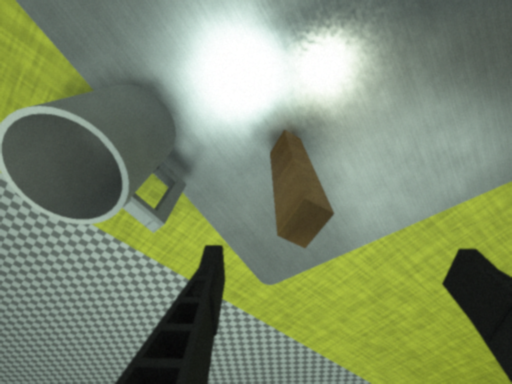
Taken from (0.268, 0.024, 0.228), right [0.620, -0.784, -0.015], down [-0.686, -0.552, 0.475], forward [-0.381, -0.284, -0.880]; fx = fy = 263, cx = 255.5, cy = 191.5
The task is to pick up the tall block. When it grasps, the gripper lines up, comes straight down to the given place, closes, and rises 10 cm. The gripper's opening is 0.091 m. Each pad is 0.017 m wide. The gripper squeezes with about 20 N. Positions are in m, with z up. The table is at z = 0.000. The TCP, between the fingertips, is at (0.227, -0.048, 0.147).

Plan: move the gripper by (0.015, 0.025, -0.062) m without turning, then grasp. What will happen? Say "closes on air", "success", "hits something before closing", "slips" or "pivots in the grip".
slips
